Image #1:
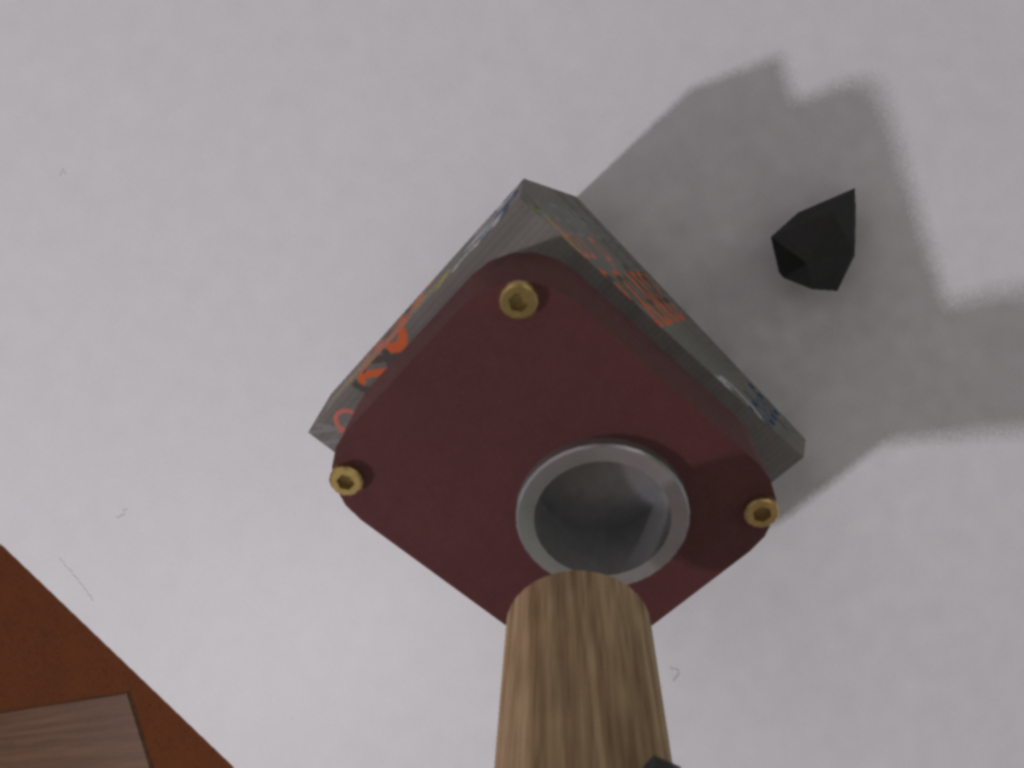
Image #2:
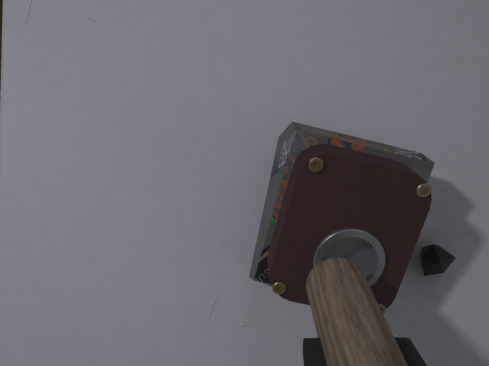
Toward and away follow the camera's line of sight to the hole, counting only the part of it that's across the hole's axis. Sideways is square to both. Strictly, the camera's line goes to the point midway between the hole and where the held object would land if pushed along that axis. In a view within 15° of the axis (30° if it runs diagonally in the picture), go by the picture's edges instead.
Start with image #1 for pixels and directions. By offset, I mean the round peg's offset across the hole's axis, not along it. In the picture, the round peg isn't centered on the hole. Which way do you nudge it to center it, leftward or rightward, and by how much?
Rightward, 5 mm
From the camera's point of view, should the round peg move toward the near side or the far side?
Toward the near side.
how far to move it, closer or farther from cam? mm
closer, 7 mm
